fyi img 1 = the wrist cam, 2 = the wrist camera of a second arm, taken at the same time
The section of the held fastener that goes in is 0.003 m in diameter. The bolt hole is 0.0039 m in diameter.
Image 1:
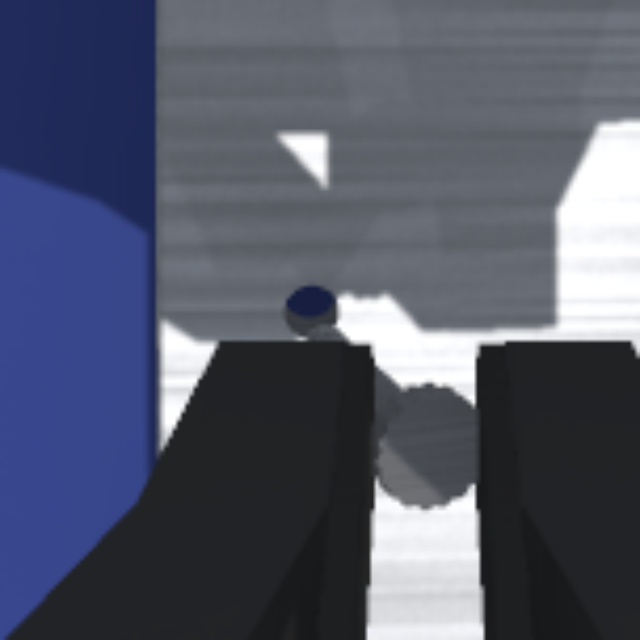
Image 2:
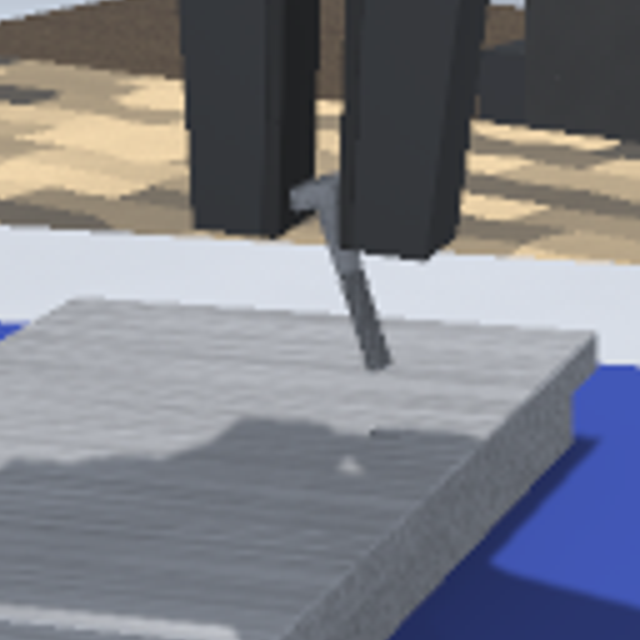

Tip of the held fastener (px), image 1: (322, 344)
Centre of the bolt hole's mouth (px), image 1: (311, 311)
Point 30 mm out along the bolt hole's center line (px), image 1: (330, 477)
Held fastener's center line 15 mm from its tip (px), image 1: (402, 422)
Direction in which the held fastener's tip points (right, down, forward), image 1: [-0.37, -0.15, 0.92]
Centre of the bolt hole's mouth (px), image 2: (387, 432)
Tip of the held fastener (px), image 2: (380, 368)
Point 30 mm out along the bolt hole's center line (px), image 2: (377, 145)
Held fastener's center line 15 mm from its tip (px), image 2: (336, 228)
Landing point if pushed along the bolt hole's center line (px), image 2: (382, 432)
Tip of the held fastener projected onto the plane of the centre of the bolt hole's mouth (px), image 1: (318, 311)
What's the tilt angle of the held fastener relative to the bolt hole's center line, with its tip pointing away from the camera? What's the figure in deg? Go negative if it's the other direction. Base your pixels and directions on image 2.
-6
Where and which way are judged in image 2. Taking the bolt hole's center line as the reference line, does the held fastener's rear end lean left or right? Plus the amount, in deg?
15° left
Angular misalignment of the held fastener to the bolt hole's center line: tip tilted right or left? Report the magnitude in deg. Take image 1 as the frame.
17° left
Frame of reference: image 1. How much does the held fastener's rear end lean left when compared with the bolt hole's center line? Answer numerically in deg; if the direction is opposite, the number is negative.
-17
